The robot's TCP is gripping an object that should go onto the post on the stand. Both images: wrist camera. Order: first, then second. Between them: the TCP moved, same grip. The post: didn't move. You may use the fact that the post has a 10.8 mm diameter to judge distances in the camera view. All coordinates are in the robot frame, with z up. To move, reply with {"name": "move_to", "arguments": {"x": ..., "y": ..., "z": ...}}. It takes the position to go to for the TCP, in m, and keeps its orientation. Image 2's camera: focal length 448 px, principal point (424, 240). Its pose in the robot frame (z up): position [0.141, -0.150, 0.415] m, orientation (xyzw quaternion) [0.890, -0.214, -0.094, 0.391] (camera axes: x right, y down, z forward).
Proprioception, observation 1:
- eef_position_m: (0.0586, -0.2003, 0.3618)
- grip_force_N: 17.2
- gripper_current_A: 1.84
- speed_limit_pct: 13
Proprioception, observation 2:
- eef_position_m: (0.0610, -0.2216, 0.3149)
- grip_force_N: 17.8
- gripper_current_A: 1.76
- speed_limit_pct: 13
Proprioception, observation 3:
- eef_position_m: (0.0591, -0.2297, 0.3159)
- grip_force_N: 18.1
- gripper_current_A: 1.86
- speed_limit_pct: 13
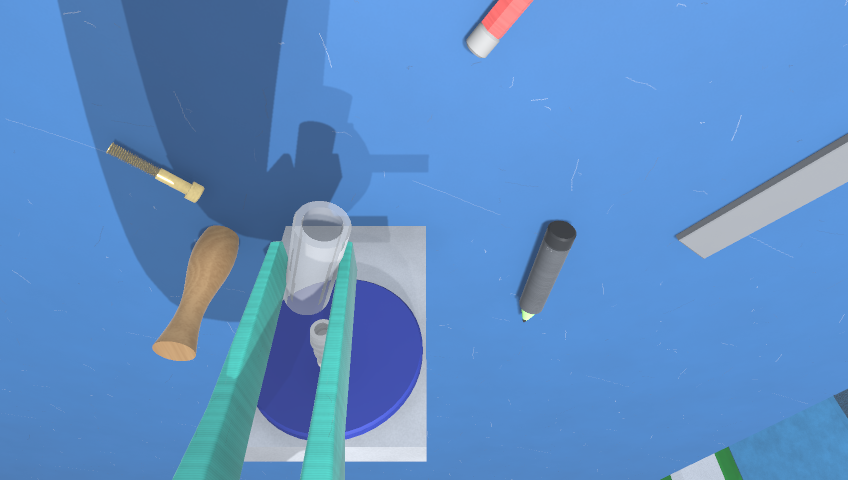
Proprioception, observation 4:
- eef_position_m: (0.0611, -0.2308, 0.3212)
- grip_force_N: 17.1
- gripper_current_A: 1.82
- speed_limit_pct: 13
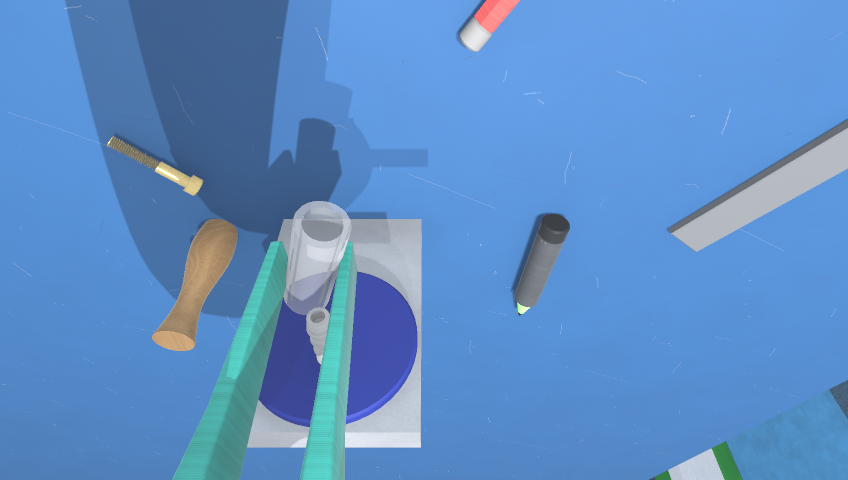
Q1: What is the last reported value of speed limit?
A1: 13%
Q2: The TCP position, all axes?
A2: (0.0611, -0.2308, 0.3212)
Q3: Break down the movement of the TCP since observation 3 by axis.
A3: (0.0020, -0.0011, 0.0053)
